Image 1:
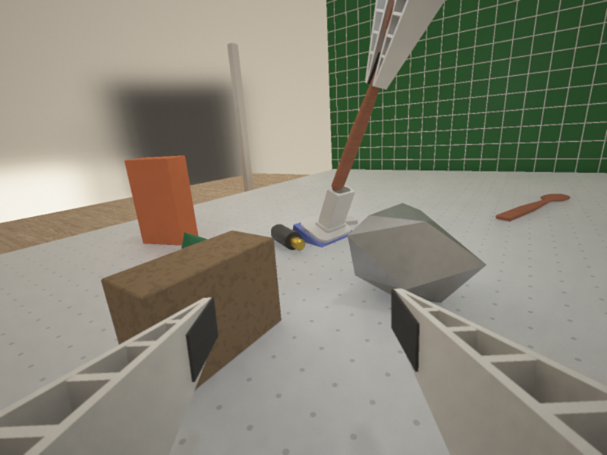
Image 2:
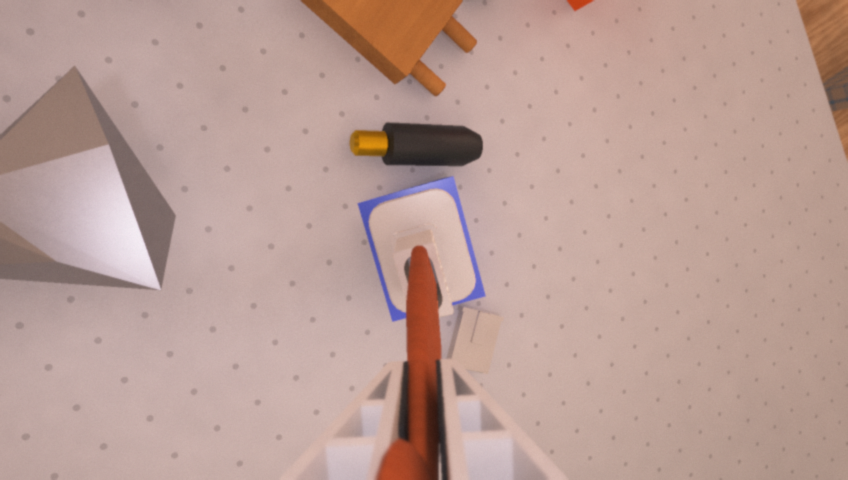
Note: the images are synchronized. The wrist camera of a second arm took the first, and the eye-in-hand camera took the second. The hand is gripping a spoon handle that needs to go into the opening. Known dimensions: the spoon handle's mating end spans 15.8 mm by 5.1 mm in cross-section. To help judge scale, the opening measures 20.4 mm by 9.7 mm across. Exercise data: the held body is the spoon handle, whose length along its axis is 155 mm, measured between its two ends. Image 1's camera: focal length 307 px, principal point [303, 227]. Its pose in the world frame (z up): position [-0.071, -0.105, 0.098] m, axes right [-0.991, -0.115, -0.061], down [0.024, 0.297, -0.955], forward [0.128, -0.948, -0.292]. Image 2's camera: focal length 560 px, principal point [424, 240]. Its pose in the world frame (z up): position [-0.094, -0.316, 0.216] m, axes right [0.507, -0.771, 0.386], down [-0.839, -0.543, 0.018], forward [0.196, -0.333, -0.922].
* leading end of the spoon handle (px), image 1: [336, 189]
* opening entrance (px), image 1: [341, 189]
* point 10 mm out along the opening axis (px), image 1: [344, 180]
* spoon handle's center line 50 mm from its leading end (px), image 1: [356, 136]
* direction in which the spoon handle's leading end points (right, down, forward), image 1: [-0.27, 0.81, 0.52]
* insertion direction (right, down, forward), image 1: [-0.21, 0.81, 0.54]
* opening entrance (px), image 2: [423, 283]
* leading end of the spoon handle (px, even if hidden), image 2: [423, 266]
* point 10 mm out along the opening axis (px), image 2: [423, 290]
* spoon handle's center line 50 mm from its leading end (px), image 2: [423, 316]
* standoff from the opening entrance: 0 mm
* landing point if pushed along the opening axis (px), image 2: [423, 265]
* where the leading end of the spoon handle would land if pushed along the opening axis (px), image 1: [336, 190]

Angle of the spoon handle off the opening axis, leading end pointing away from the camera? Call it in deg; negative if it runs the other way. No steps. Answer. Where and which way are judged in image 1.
-2

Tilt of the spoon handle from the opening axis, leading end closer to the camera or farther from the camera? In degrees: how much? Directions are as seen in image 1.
closer, 2°

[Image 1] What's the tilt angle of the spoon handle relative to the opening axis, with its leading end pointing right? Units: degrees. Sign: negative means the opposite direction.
-3

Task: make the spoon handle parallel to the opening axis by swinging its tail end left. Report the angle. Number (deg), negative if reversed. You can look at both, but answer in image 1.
3

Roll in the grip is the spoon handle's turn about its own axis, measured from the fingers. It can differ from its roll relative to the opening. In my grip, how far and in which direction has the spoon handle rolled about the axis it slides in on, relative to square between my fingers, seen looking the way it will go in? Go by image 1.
13° counterclockwise

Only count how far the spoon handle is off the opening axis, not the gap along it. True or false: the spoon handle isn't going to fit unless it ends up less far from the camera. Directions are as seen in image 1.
False
